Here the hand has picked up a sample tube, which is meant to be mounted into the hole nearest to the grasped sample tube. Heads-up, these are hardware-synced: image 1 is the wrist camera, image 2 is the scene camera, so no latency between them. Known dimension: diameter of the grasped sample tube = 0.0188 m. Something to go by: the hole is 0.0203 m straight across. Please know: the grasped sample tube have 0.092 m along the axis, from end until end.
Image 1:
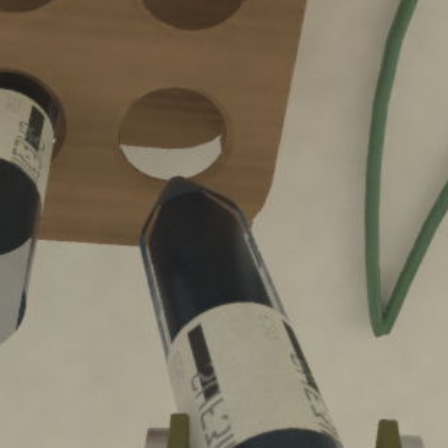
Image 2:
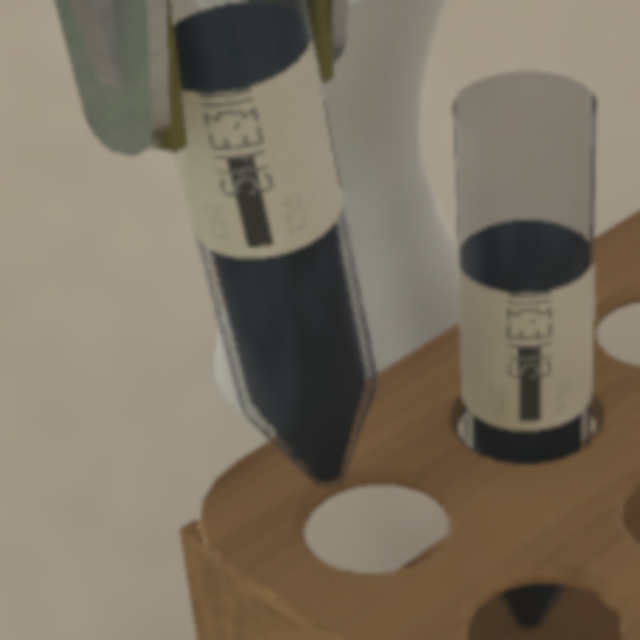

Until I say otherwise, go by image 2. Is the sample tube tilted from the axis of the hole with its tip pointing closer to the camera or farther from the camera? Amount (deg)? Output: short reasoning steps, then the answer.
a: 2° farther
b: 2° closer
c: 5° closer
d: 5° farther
Tip at (328, 476)
50 mm back along its center line: (261, 183)
If it were straight, that would be at (299, 159)
The difference has a component of 18.2 px closer to the camera
At about 4.13 px/mm, that's 18.2 / 4.13 = 4.4 mm
Its tail end leans asin(4.4 / 50) = 5° that way, so its tip points farther from the camera
So: d
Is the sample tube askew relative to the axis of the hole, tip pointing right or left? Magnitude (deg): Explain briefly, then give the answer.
Tip at (328, 476)
50 mm back along its center line: (261, 183)
If it were straight, that would be at (299, 159)
The difference has a component of 39.0 px left
At about 8.23 px/mm, that's 39.0 / 8.23 = 4.7 mm
Its tail end leans asin(4.7 / 50) = 5° that way, so its tip points right
So: 5° right
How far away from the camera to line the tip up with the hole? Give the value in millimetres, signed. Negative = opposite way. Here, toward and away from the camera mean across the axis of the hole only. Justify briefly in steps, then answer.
Image 2: tip at (328, 476), hole at (376, 518)
Image 1: tip at (177, 186), hole at (173, 139)
Let g be the gap along the axis, d the offset away from image 2's camera, and s the offset to the right in image 2
s ≈ -6.1 mm
In image 2 it looks 6.2 mm out along the axis: 0.77 g + 0.64 d + 0.01 s = 6.2
In image 1 it looks 0.1 mm across the axis (right is positive): -0.79 d - 0.62 s = 0.1
Solving: g = 4.3 mm, d = 4.7 mm
So: -4.7
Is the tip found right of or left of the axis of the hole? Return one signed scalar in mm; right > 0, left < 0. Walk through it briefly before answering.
Tip at (328, 476), hole at (376, 518)
Gap along the axis ≈ 4.3 mm
Pushed straight in, it lands at (330, 500)
Its miss has a component of 43.9 px left
Scale that way ≈ 7.17 px/mm
Offset = 43.9 / 7.17 = 6.1 mm
So: -6.1
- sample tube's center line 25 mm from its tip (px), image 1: (203, 267)
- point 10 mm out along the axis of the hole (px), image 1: (175, 166)
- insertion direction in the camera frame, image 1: [-0.07, -0.44, 0.90]
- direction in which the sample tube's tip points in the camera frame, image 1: [-0.20, -0.44, 0.88]
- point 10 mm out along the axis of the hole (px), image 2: (371, 461)
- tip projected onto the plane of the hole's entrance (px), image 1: (176, 175)
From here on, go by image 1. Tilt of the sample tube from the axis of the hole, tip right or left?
left
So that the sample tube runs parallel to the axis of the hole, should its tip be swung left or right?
right
